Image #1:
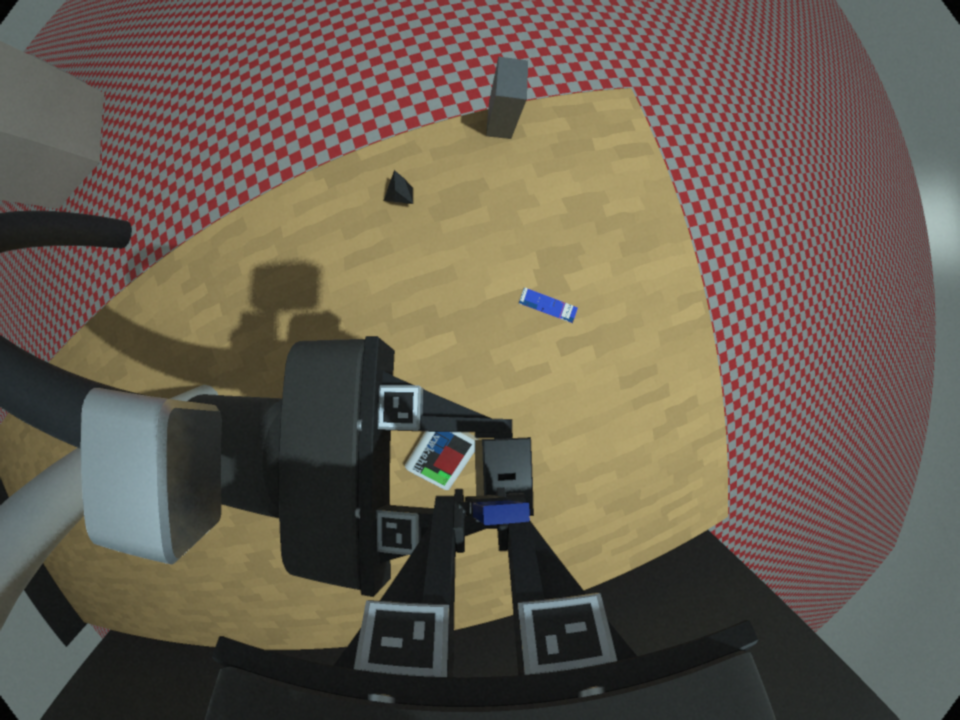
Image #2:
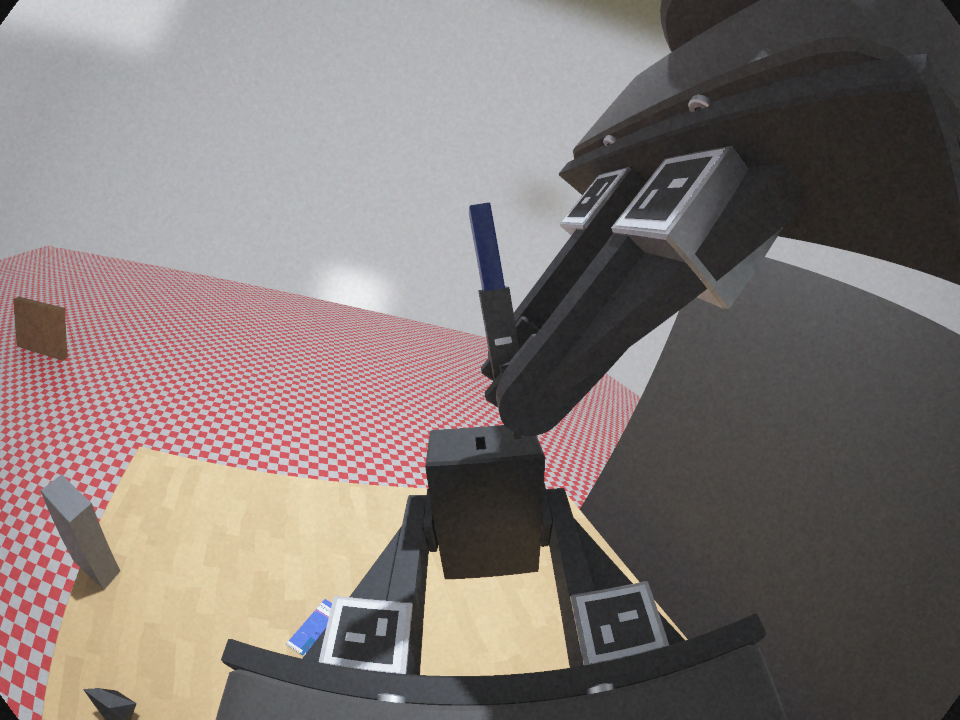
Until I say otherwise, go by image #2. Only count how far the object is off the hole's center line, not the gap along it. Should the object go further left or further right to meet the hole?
left
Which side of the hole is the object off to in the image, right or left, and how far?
Right, 8 mm
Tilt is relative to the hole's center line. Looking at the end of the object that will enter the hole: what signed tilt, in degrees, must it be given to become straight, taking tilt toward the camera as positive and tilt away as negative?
-4°
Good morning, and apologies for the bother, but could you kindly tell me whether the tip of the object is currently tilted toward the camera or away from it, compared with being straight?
Toward
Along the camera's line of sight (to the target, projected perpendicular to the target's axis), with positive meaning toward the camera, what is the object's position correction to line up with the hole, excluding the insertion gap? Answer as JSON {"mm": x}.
{"mm": -11}
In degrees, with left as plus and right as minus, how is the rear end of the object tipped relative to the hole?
+7°
